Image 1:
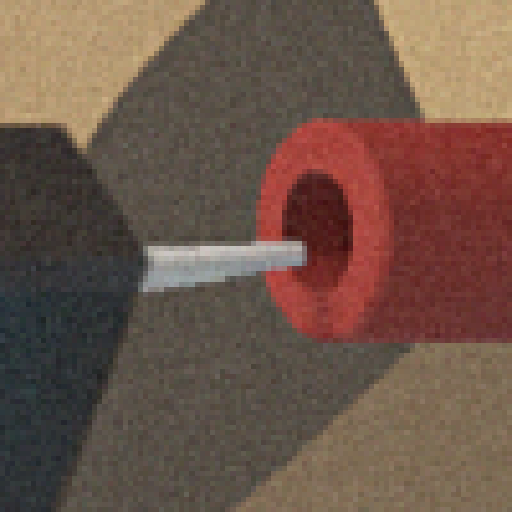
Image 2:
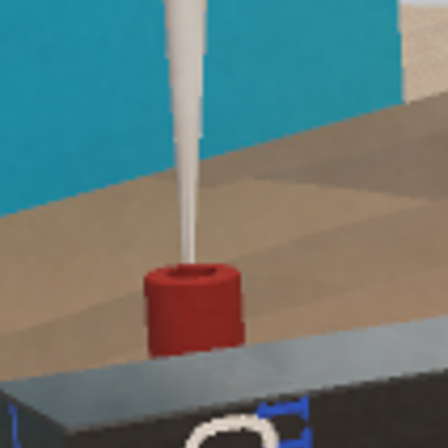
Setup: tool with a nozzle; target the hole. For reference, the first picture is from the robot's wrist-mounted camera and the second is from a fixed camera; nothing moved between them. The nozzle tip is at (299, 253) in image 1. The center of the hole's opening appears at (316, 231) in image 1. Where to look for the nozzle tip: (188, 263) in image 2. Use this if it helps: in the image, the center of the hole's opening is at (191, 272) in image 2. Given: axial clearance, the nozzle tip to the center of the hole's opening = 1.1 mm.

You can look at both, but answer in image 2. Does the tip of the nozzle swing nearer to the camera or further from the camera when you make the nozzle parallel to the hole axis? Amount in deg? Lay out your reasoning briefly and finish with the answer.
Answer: If it were straight, the nozzle would be seen about 79° from end-on
It's seen about 86° from end-on
Its back end leans 86 - 79 = 7° further from the camera, so its tip points nearer to the camera
So: further, 7 degrees

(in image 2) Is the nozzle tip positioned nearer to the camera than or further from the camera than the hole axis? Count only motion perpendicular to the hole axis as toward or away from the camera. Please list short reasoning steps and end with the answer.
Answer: Image 2: tip at (188, 263), hole at (191, 272)
Image 1: tip at (299, 253), hole at (316, 231)
Let g be the gap along the axis, d the offset away from image 2's camera, and s the offset to the right in image 2
s ≈ -0.4 mm
In image 2 it looks 1.4 mm out along the axis: 0.98 g + 0.2 d = 1.4
In image 1 it looks 1.4 mm across the axis (down is positive): 0.97 d - 0.26 s = 1.4
Solving: g = 1.2 mm, d = 1.3 mm
So: further
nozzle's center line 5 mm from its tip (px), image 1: (216, 262)
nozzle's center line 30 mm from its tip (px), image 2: (185, 57)
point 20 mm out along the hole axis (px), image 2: (181, 137)
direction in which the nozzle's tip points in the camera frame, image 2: [0.00, 0.99, 0.13]
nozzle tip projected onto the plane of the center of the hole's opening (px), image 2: (189, 270)
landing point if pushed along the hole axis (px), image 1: (317, 253)
